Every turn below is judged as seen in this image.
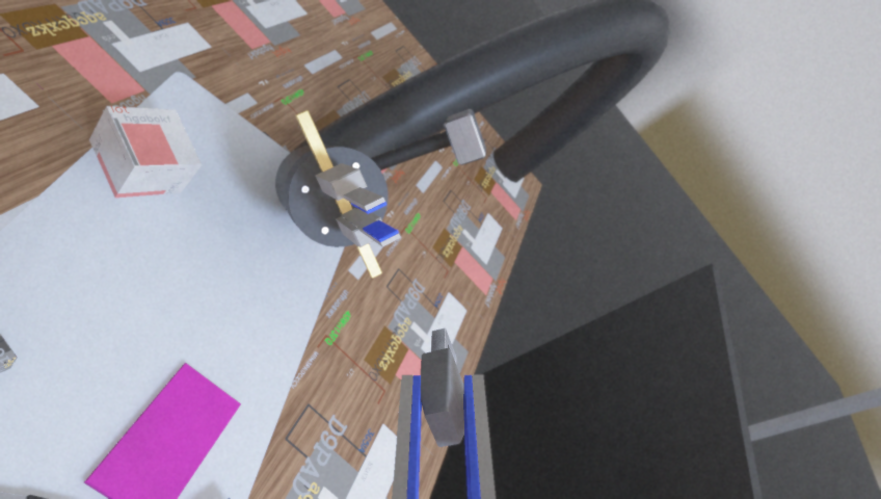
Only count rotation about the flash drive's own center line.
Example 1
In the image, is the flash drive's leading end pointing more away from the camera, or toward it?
away
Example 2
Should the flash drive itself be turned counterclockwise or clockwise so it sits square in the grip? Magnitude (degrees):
clockwise, 17°
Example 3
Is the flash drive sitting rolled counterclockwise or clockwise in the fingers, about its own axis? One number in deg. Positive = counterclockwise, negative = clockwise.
17
